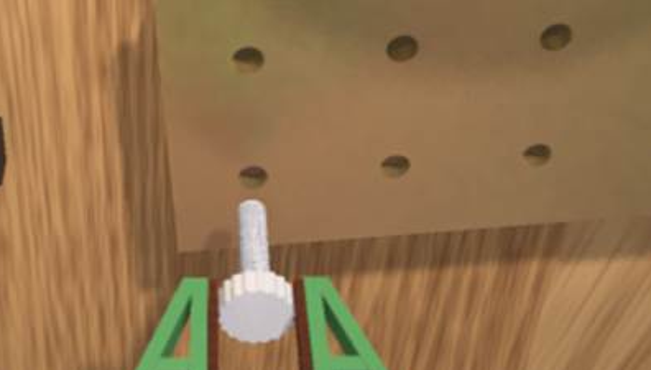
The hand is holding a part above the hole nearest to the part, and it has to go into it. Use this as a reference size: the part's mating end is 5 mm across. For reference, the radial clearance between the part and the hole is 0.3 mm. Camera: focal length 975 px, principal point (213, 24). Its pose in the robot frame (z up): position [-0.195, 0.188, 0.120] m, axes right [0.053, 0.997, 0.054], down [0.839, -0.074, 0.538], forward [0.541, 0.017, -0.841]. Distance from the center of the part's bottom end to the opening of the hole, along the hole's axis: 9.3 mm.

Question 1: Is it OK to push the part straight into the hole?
No. Swing the part's rear end 3° right, pivoting on its tip. Shift the part 1.0 mm right and 0.9 mm away from the camera. Then push it straight in.

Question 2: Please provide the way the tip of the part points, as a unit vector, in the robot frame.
[0.01, 0.05, -1.00]

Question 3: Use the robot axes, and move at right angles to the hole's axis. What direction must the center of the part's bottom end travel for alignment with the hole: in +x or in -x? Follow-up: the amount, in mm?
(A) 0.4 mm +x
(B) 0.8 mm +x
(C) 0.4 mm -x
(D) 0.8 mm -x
B

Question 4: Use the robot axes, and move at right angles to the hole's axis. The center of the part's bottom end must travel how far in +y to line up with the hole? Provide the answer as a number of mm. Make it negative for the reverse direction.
1.1

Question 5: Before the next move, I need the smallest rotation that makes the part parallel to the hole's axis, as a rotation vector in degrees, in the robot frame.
[-3, 0, 0]
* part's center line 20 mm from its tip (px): (255, 298)
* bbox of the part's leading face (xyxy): [237, 199, 264, 220]
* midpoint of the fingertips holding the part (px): (255, 286)
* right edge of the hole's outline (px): (267, 175)
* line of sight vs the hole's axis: 42°
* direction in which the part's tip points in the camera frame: [0.00, -0.54, 0.84]
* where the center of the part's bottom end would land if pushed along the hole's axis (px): (246, 174)
